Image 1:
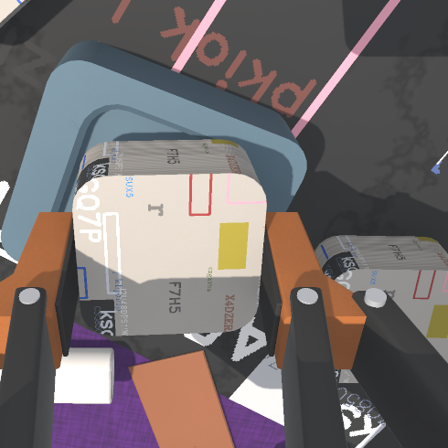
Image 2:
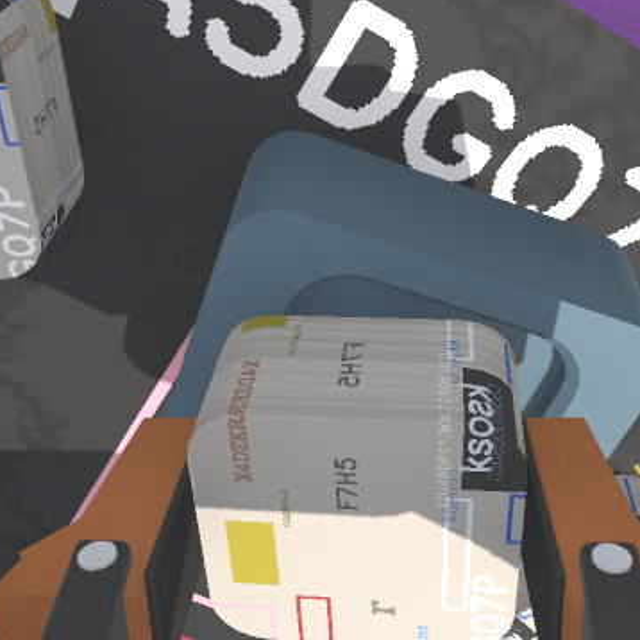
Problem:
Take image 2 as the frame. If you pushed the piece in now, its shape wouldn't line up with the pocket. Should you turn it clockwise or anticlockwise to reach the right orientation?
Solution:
Turn it clockwise.
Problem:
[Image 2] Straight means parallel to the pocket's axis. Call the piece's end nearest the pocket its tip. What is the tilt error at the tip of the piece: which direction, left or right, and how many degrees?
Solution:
Right, 3°
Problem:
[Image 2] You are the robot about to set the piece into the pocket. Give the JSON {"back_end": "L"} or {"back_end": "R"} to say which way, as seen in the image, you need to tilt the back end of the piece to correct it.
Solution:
{"back_end": "R"}
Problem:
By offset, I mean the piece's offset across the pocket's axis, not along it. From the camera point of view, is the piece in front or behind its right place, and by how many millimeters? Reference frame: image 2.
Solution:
In front, 1.6 mm
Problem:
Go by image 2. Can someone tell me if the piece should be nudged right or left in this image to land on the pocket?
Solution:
It should be nudged right.
